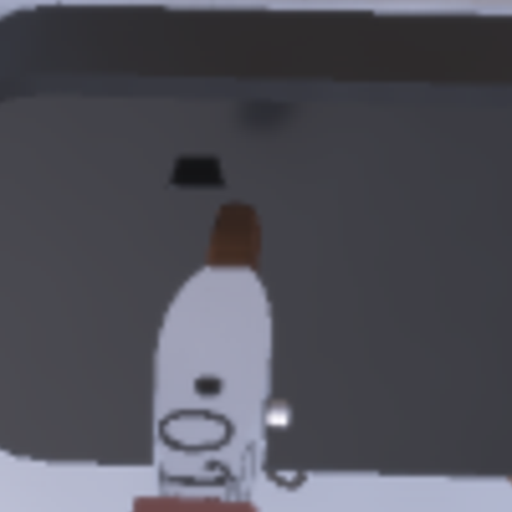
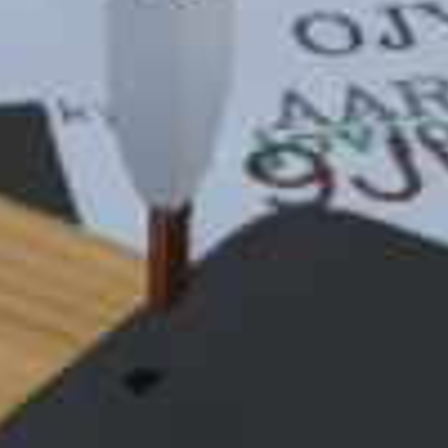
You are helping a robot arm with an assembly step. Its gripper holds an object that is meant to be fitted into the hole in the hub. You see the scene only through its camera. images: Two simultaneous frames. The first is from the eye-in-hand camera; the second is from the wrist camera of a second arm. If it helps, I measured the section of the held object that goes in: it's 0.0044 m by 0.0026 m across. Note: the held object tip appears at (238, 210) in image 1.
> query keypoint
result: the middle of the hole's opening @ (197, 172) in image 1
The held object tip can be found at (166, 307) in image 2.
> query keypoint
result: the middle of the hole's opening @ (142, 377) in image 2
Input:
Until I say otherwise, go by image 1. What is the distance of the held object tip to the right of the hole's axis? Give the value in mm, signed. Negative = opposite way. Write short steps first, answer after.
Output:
Tip at (238, 210), hole at (197, 172)
Gap along the axis ≈ 6.4 mm
Pushed straight in, it lands at (240, 174)
Its miss has a component of 43.3 px to the right
Scale that way ≈ 11.3 px/mm
Offset = 43.3 / 11.3 = 3.8 mm
Final answer: +3.8
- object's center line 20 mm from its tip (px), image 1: (221, 333)
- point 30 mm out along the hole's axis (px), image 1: (182, 356)
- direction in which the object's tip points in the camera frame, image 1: [0.12, -0.63, 0.77]
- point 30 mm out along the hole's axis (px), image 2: (151, 112)
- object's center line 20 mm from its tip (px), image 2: (168, 133)
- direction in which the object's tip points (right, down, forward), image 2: [0.05, 0.72, 0.69]
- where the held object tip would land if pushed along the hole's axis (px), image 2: (164, 359)
